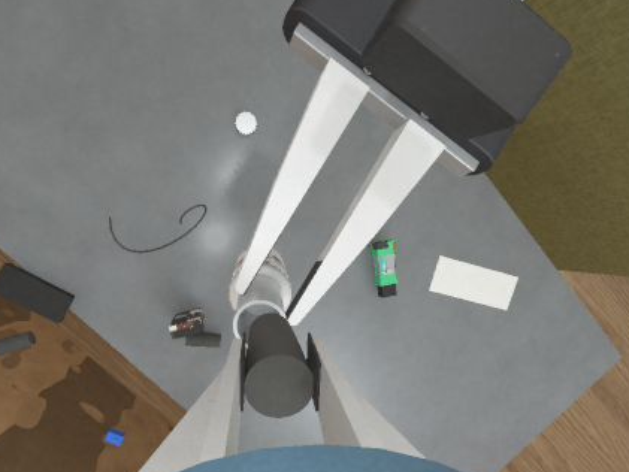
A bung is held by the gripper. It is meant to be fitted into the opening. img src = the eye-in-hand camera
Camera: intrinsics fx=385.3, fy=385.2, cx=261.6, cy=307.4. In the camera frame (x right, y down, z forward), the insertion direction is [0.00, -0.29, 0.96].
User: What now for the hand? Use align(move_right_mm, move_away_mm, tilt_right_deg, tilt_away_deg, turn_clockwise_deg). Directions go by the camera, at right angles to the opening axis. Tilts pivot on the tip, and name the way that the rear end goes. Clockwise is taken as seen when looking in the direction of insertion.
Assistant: align(-4.2, -0.3, -2, 0, 0)
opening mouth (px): [260, 326]
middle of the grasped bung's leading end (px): [270, 333]
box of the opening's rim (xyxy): [236, 303, 283, 347]
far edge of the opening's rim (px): [260, 347]
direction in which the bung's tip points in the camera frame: [-0.04, -0.29, 0.96]
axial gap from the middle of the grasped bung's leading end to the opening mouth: 8.4 mm
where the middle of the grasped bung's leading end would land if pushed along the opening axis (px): [270, 326]
